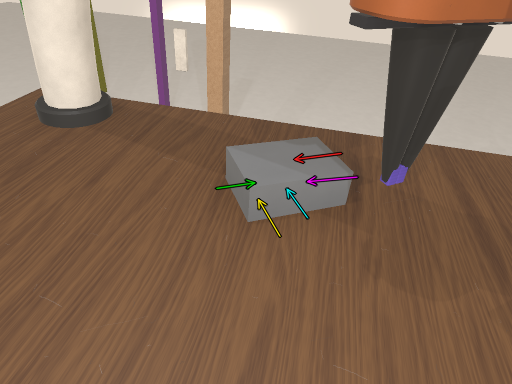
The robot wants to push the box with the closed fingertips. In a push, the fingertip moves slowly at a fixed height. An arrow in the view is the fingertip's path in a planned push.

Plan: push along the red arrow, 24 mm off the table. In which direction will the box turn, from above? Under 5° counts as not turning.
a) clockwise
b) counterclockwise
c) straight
b

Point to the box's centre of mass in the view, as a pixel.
[285, 175]
